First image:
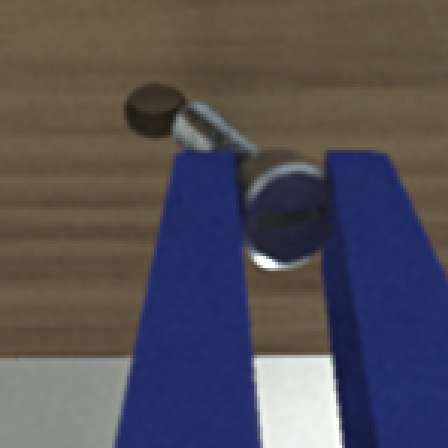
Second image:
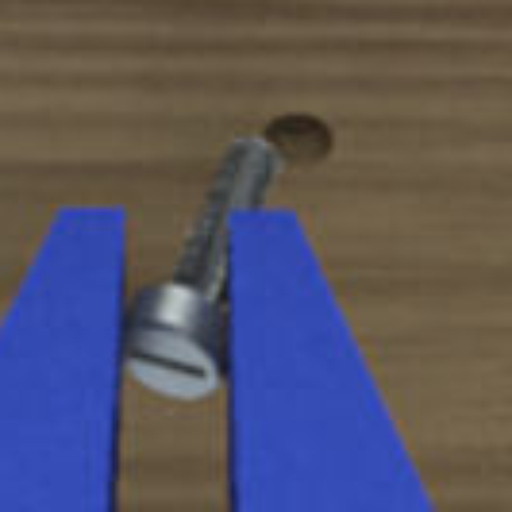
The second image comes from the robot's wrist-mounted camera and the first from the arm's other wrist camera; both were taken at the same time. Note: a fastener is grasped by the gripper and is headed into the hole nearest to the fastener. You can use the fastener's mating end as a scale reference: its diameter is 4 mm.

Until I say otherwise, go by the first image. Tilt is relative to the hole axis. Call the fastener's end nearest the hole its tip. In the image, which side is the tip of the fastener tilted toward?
Left

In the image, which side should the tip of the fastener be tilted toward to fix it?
Right

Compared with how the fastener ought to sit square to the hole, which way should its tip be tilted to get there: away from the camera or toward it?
Toward it

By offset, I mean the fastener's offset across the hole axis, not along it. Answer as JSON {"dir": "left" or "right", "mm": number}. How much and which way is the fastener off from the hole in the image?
{"dir": "right", "mm": 2.9}

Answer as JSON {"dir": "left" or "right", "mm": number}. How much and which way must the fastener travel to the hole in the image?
{"dir": "left", "mm": 2.9}

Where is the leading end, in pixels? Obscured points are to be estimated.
[194, 125]

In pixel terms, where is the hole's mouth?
[156, 111]

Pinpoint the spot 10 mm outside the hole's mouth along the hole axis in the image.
[160, 184]

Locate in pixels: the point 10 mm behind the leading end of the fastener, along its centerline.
[245, 173]

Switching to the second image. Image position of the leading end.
[255, 154]

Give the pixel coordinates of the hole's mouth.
[296, 141]

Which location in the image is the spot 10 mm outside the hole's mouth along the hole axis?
[301, 238]

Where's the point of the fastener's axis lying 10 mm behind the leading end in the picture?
[208, 265]

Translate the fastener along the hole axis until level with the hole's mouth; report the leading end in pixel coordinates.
[255, 138]

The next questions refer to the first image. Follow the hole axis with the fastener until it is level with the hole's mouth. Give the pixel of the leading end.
[193, 113]
